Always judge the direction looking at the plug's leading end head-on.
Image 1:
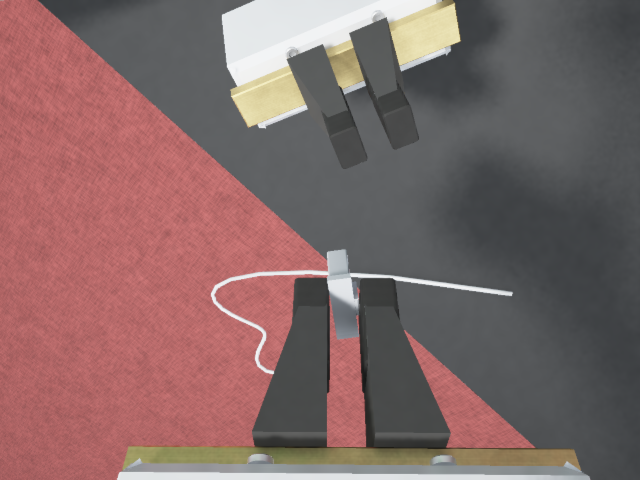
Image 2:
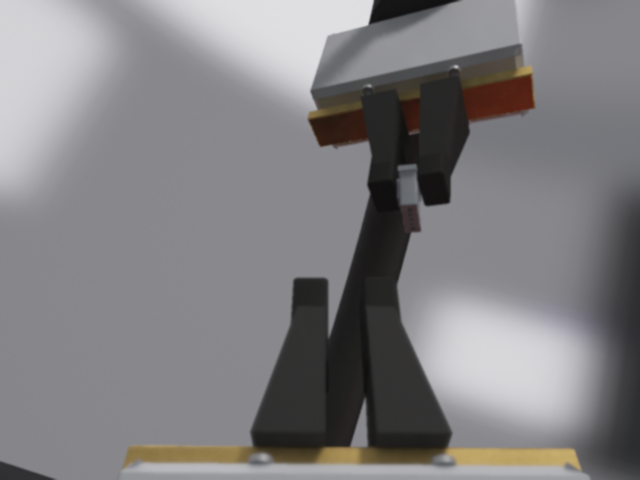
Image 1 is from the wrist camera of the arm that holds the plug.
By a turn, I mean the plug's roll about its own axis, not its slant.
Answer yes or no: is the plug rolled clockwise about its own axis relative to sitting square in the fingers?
yes
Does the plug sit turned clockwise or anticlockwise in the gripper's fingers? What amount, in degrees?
clockwise, 8°
